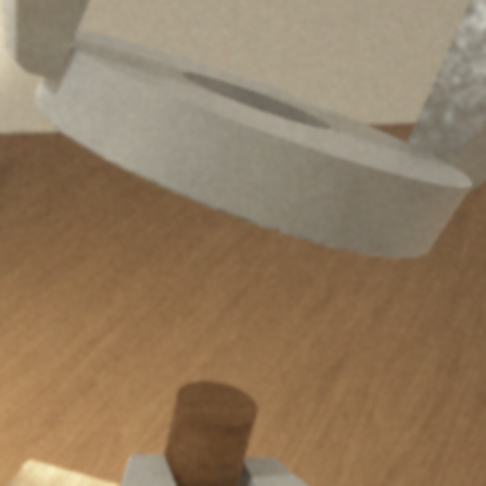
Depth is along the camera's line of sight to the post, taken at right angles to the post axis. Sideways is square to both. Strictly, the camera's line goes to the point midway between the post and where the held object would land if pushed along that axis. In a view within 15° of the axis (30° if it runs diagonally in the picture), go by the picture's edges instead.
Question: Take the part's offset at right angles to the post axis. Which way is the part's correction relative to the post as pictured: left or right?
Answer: Right
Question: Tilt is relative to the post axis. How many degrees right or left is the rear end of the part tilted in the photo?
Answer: 14° right.
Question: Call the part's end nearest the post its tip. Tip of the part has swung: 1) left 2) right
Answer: 1
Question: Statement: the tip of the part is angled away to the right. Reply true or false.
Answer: false
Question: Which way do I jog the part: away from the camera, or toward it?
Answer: toward
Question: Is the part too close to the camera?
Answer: No.
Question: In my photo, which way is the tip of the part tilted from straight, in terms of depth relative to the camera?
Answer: Toward the camera
